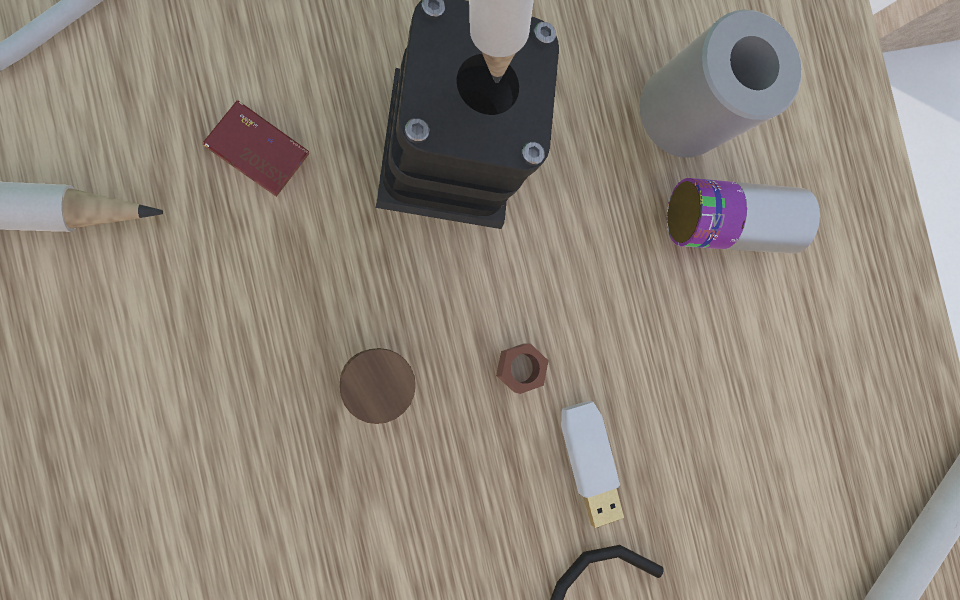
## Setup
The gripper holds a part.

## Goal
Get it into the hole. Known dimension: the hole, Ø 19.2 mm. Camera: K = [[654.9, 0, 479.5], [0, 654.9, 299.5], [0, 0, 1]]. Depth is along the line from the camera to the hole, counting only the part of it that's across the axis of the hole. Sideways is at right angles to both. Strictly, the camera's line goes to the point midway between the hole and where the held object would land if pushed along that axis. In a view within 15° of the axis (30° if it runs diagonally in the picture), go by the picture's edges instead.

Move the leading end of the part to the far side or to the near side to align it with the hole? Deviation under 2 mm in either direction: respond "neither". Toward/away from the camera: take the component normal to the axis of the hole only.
neither

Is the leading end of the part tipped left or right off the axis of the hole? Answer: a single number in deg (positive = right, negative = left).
12

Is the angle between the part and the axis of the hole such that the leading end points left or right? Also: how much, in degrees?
12 deg right

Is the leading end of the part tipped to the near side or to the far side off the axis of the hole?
Far side

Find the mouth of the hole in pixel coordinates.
[488, 84]

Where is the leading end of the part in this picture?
[496, 80]

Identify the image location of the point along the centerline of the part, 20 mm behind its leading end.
[498, 43]

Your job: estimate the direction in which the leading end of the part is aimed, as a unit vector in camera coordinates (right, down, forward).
[0.00, 0.14, 0.99]

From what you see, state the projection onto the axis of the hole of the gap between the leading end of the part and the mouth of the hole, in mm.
5.0

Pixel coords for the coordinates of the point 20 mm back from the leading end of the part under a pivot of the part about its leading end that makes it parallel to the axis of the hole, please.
[516, 44]

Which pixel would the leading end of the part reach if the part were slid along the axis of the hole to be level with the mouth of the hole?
[492, 88]
